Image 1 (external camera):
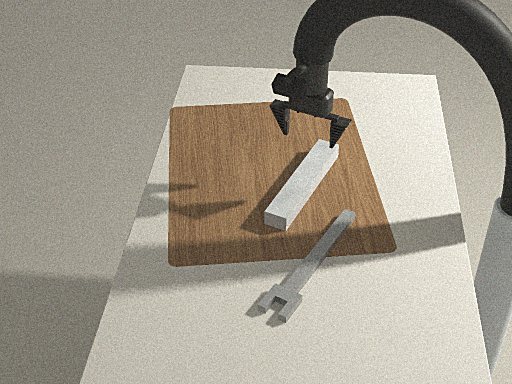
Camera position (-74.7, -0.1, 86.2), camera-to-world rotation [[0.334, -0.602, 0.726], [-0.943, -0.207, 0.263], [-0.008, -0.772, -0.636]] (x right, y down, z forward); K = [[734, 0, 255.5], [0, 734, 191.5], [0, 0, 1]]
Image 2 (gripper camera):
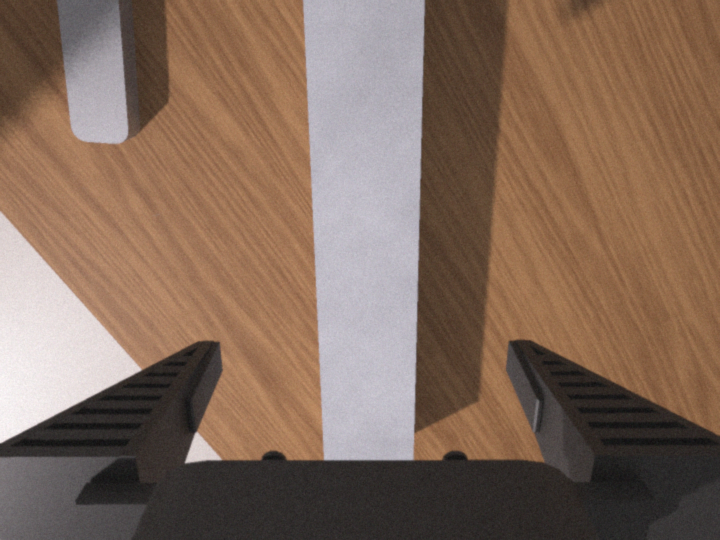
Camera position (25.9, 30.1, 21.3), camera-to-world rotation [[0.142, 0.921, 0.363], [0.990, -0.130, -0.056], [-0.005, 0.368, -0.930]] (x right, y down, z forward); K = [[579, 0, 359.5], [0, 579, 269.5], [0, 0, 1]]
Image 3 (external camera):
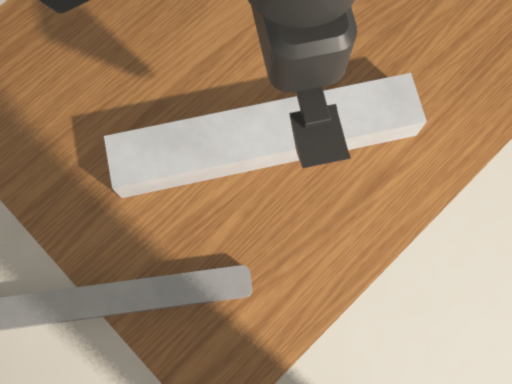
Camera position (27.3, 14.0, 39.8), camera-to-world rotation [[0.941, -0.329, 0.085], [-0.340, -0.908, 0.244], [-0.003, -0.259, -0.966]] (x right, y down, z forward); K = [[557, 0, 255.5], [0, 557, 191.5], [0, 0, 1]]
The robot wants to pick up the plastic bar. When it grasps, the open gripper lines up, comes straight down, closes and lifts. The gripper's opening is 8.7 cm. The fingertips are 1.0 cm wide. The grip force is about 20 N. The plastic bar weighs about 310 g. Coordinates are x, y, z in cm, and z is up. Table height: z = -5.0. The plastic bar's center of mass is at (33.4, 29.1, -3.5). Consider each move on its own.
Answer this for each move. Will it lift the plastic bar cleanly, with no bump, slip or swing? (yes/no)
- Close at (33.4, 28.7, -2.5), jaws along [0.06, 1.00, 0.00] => yes
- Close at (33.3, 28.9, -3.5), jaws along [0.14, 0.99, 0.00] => yes
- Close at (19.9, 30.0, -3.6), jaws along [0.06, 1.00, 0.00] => no
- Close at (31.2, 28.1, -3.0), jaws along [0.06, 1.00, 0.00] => yes
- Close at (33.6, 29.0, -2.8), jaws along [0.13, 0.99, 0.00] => yes
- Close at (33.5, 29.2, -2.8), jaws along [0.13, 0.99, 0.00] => yes
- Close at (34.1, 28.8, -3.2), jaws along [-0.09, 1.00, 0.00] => yes
